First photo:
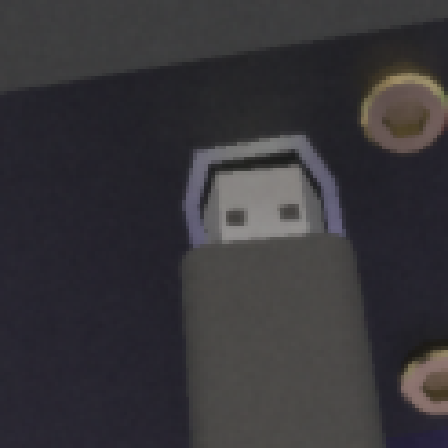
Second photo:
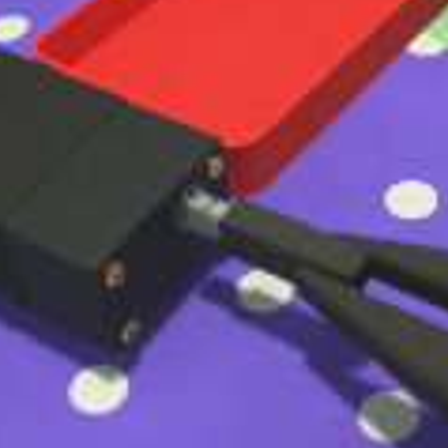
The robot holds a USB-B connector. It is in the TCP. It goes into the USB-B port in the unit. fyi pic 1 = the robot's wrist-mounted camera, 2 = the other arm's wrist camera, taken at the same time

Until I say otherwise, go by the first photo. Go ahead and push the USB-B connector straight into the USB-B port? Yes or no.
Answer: No. Turn the USB-B connector 4.3 degrees counterclockwise, as seen from its tail end. Then slide it straight in.
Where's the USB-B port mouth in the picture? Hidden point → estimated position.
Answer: [261, 205]
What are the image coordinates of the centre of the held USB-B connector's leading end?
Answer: [262, 214]
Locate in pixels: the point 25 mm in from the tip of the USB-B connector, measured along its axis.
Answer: [288, 446]
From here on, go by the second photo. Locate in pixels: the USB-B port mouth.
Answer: [190, 206]
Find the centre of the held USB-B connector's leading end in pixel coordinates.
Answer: [193, 208]
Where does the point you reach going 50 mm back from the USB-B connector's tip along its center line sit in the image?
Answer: [359, 280]
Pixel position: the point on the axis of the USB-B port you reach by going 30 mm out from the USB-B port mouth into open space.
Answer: [287, 249]
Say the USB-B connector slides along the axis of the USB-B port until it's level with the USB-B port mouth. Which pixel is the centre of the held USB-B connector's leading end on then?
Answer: [190, 206]
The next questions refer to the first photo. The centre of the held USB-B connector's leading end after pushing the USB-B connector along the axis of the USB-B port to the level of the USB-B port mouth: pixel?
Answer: [261, 206]
